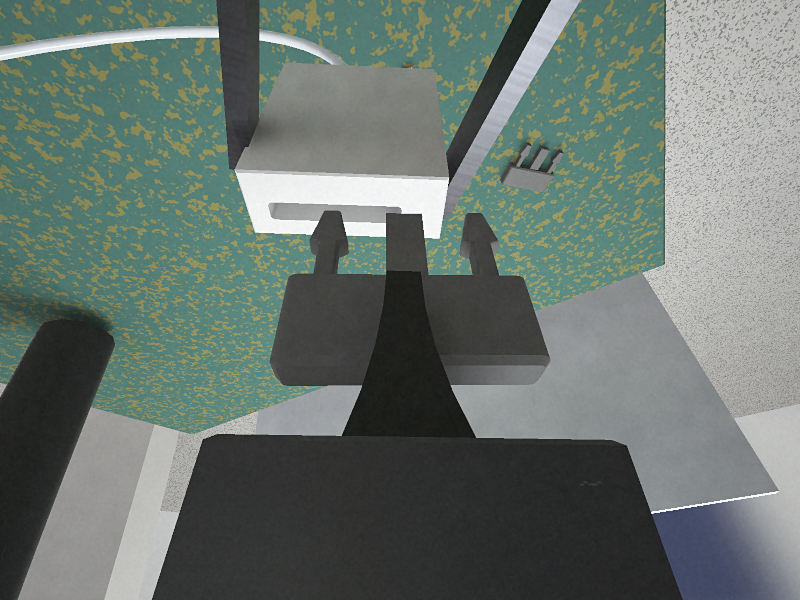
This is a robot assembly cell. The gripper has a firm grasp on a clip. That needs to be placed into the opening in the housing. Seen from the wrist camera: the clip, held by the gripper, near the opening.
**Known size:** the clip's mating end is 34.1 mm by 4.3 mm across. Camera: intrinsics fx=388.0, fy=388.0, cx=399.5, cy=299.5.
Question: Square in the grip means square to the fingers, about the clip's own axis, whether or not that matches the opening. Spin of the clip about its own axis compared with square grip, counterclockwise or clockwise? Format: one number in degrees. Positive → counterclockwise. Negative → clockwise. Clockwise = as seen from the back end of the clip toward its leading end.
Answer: 0

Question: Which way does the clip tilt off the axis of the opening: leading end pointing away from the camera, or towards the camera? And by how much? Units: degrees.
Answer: Away, 2°

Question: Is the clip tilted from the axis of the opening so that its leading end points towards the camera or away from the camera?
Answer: Away

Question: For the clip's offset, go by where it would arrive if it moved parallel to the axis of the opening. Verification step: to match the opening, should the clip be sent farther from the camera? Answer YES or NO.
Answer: YES

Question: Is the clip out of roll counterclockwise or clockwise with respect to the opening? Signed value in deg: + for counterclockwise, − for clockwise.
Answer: 0

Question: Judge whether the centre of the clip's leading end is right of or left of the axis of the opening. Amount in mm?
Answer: Right, 15 mm

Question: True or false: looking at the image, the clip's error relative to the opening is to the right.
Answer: True

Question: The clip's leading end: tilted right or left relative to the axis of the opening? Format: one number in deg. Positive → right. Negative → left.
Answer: -1
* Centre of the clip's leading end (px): (403, 220)
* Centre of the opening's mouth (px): (335, 213)
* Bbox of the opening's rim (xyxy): [266, 202, 402, 223]
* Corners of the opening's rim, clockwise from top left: (266, 202), (402, 206), (401, 223), (271, 219)
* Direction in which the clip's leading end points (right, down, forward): [-0.03, -0.76, 0.65]
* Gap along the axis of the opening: 25 mm
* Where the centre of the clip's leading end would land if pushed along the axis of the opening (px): (402, 153)
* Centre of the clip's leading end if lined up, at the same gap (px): (324, 281)
